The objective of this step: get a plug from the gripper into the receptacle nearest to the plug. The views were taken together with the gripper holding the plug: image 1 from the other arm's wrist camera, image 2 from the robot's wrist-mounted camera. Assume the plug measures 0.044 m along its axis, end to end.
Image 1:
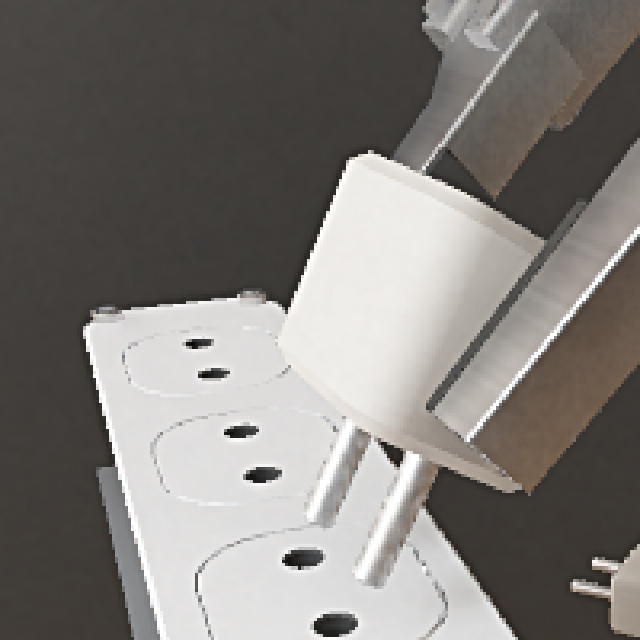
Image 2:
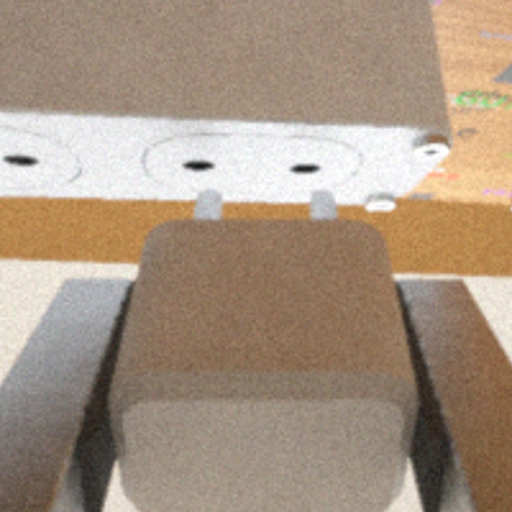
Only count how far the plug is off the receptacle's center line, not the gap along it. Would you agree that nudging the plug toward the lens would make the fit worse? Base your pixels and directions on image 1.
Yes

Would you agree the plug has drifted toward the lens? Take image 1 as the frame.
Yes

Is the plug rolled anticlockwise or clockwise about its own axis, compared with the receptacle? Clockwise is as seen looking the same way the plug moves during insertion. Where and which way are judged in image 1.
Anticlockwise

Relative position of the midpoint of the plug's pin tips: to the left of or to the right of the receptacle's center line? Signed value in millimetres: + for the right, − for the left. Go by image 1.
3.5

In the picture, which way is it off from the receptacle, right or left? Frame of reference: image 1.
right

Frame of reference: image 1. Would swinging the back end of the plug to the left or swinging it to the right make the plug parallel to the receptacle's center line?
Left

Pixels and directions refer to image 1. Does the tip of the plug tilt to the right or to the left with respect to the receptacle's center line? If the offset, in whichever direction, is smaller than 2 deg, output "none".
Left

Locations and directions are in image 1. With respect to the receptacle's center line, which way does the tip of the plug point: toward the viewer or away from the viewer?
Toward

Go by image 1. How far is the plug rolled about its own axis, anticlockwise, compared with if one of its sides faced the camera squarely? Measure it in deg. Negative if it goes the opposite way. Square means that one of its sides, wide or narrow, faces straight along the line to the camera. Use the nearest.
28
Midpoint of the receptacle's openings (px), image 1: (318, 589)
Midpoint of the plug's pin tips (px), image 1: (340, 551)
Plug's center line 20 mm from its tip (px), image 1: (404, 406)
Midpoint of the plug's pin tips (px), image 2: (266, 196)
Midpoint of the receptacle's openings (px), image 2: (252, 167)
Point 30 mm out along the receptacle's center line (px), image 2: (251, 355)
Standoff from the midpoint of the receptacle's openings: 6.1 mm
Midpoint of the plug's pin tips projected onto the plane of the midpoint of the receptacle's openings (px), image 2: (266, 161)
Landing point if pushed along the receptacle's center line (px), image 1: (345, 592)

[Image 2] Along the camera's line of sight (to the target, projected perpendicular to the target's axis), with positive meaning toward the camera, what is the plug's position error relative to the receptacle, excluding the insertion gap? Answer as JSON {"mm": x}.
{"mm": 2.9}

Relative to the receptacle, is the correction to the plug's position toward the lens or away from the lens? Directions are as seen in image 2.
Away from the lens
